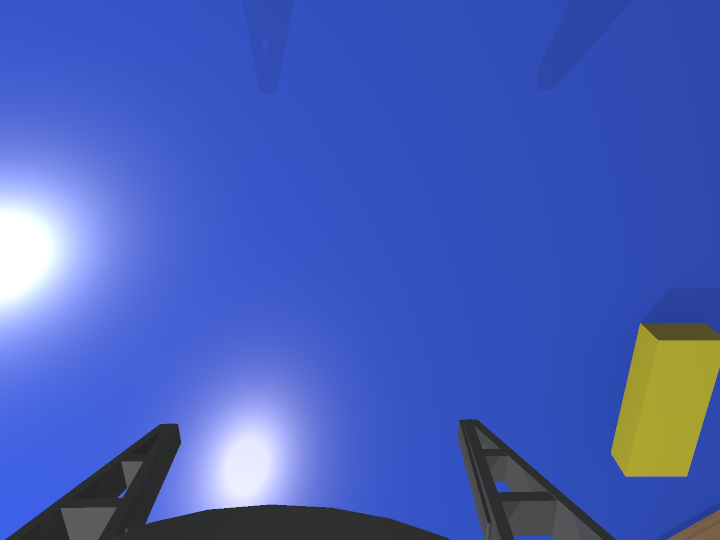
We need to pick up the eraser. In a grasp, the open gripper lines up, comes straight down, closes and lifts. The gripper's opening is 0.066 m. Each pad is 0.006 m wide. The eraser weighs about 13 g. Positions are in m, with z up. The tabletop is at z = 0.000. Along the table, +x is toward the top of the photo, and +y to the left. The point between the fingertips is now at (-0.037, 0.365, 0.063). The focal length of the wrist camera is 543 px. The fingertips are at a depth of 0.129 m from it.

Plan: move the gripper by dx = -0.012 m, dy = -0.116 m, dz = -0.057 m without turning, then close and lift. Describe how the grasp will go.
It's held firmly, and lifts cleanly.

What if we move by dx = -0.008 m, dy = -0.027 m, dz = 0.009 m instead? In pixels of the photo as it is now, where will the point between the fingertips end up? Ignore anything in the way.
(437, 482)
